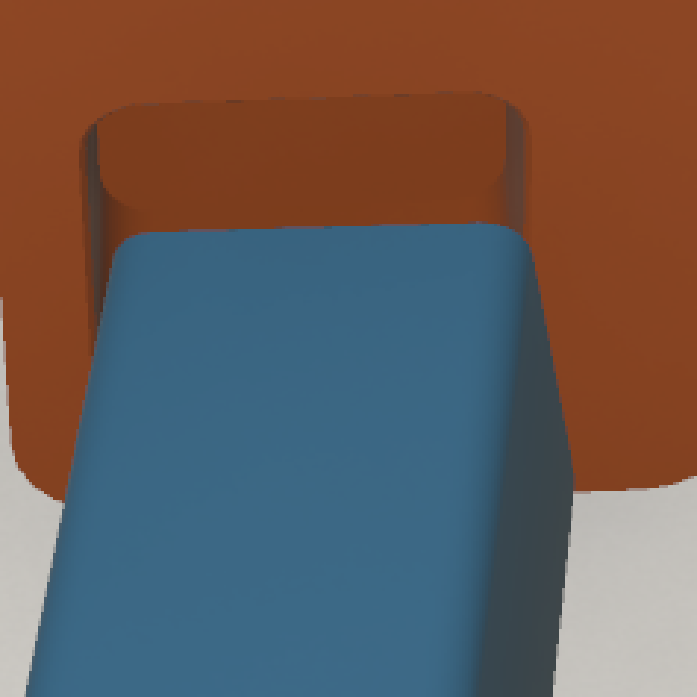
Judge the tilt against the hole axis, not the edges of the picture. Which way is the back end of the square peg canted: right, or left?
It's canted left.

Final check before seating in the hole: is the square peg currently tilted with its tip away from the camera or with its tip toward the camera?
It is tilted with its tip 3° toward the camera.

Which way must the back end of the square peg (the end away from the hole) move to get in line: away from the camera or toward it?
Toward it

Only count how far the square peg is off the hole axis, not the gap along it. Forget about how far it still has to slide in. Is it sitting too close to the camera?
Yes

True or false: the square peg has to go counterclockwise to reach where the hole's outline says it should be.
False.

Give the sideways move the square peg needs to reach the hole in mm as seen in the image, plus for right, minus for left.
-2.8 mm

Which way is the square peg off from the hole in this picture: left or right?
right
